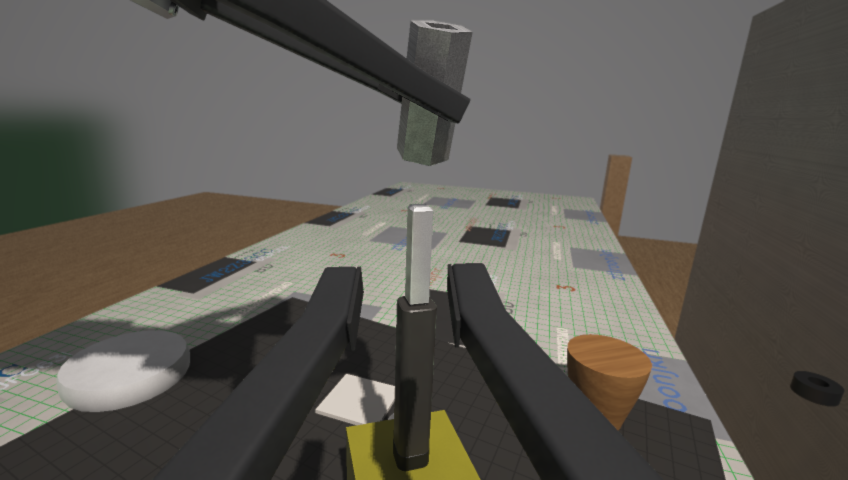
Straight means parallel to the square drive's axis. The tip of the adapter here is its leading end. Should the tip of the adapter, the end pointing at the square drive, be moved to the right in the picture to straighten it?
Yes
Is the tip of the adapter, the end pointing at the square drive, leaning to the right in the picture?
No
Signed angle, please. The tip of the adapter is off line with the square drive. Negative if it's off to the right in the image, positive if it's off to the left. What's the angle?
6°
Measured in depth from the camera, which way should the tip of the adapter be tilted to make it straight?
Toward the camera
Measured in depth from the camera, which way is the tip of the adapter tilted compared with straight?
Away from the camera
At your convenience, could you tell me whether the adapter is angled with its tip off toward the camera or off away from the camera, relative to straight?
Away
